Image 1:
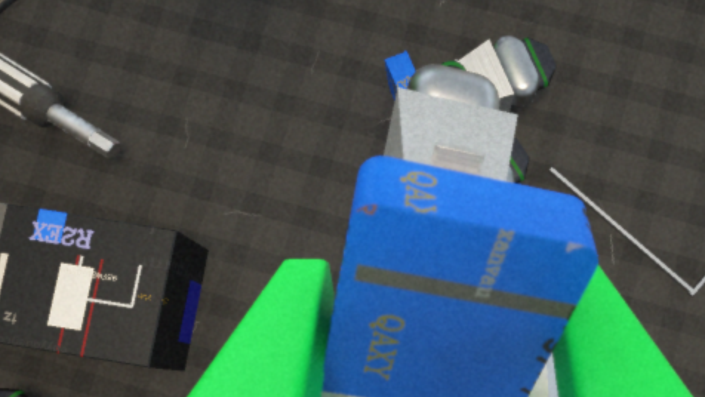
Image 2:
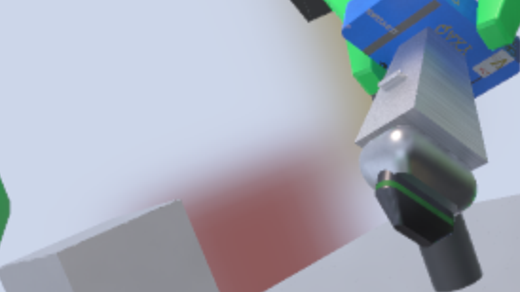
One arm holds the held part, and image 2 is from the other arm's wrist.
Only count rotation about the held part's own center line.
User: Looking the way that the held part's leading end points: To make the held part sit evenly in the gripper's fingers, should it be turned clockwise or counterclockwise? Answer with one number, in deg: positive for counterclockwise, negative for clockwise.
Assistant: 14
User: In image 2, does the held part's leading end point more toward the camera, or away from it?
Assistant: Toward
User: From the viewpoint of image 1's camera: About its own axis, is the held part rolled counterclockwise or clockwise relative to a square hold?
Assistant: Clockwise
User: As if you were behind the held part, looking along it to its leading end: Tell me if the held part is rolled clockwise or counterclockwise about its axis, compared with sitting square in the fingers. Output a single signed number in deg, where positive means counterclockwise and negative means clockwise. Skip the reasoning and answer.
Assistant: -14
